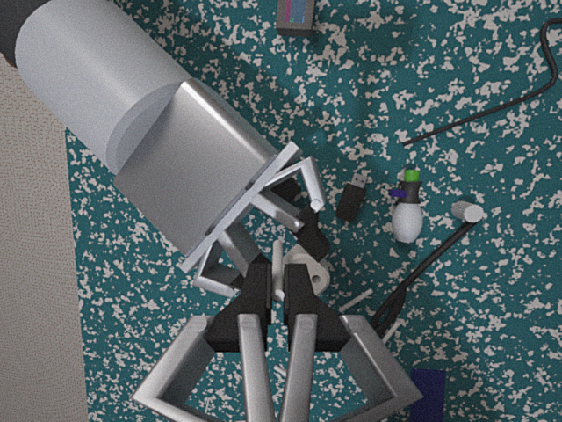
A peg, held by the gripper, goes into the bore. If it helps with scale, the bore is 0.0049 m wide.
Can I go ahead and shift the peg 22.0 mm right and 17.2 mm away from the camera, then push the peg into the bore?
Not yet. Tilt the peg's rear end 8 deg left and 6 deg toward the camera, pivoting on its tip. Then make that move, and guide it straight in.
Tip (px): [277, 244]
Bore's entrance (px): [316, 279]
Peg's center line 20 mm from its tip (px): [277, 264]
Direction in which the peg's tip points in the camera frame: [-0.01, -0.32, 0.95]
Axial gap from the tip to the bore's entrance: 2.7 mm
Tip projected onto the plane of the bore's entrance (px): [278, 242]
